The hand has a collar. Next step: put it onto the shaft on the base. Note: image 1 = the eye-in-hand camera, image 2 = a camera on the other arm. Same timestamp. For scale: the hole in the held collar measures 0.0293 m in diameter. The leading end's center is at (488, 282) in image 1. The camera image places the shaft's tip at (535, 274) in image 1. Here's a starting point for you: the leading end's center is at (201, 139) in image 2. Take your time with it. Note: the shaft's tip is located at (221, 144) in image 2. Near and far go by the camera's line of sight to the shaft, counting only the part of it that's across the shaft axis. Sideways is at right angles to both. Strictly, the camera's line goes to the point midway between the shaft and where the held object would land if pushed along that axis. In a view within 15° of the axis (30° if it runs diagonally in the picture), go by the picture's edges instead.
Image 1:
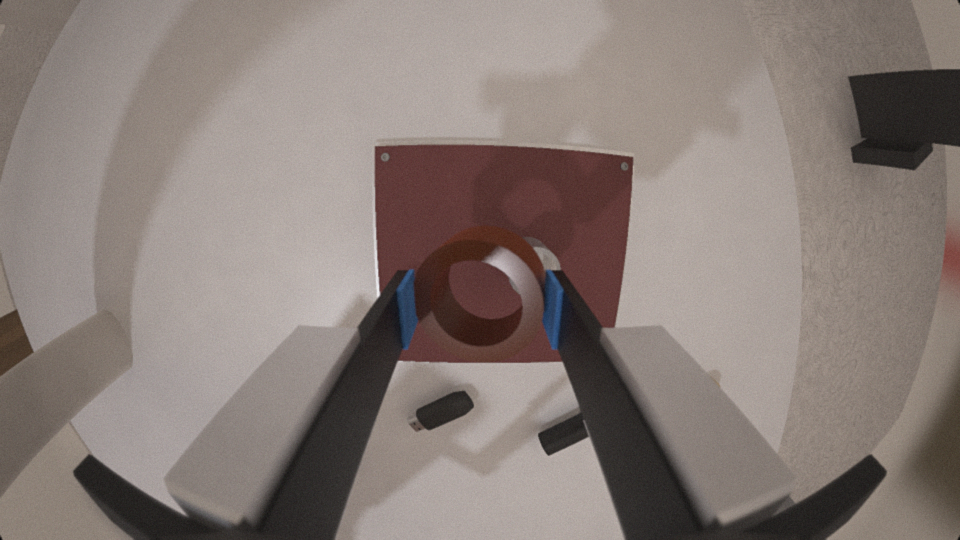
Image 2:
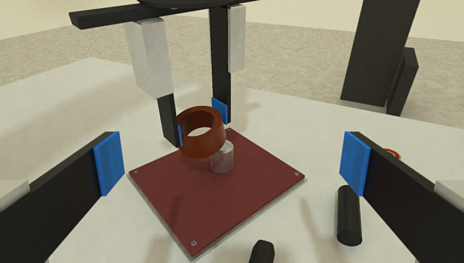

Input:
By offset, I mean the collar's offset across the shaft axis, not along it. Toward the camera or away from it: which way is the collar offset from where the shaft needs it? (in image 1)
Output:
Toward
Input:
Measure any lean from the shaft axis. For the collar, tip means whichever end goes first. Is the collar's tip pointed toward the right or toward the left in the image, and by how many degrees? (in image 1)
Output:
Toward the right, 15°
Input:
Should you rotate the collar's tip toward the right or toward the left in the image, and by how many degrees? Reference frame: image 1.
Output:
Toward the left, 15°
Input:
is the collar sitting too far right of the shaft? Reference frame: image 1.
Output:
no
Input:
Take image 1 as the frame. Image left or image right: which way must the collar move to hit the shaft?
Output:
Image right
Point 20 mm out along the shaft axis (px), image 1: (546, 291)
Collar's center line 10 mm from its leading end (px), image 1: (482, 293)
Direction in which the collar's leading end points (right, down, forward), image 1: [0.22, -0.33, 0.92]
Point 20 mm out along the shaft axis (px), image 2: (221, 125)
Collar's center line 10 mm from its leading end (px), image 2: (199, 131)
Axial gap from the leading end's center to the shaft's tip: 14.0 mm
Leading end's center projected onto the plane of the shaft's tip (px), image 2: (202, 152)
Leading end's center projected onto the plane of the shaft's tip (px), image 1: (486, 271)
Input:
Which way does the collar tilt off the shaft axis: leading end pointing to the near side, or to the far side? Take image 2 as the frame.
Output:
Far side
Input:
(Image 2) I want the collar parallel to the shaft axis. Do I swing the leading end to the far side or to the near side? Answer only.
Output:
Near side
